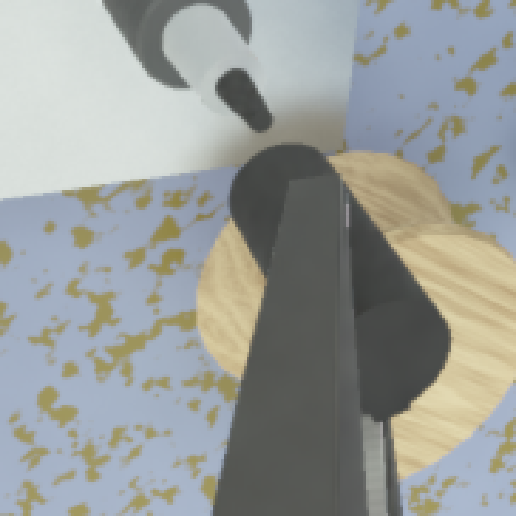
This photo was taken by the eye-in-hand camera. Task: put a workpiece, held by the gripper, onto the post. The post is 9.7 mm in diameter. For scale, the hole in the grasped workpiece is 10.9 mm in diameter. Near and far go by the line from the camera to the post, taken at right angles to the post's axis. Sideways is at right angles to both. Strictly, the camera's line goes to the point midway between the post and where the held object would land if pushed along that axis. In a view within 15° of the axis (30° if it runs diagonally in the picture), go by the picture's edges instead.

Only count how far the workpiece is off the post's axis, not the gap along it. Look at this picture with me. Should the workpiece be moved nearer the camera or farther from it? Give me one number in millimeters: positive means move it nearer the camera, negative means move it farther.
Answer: +3 mm
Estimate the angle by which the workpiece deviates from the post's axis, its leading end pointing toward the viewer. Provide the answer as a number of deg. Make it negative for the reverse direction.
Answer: -4
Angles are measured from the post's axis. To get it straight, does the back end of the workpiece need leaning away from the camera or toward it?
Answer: Away from the camera
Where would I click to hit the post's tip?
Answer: (262, 122)
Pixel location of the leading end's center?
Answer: (281, 191)
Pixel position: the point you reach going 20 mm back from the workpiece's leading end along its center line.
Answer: (345, 291)
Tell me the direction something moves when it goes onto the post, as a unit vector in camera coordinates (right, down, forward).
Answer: [-0.40, -0.41, 0.82]
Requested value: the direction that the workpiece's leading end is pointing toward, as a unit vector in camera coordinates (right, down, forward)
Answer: [-0.34, -0.38, 0.86]
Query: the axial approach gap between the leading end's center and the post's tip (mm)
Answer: 9
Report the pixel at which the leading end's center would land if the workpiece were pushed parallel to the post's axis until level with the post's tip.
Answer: (254, 153)
